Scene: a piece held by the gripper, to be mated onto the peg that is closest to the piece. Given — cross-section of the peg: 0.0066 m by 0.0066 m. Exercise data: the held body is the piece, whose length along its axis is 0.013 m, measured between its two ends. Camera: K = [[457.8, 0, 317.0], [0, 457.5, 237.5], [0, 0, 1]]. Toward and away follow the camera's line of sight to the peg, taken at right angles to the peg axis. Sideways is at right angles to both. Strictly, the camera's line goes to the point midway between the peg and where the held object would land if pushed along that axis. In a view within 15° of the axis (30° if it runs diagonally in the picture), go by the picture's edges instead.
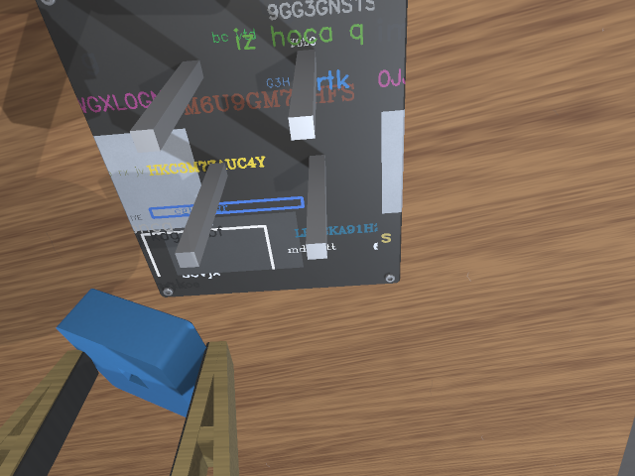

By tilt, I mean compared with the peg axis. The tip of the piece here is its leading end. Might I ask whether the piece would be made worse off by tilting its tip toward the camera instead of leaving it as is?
Yes
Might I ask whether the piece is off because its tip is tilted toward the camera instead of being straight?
Yes
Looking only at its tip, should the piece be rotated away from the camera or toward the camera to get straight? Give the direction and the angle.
Away from the camera, 20°
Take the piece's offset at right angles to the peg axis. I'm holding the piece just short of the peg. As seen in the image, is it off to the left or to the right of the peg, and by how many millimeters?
To the right, 0.7 mm
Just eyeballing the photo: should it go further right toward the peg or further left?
It should go further left.
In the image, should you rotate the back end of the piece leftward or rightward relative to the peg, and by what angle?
Rightward, 16°
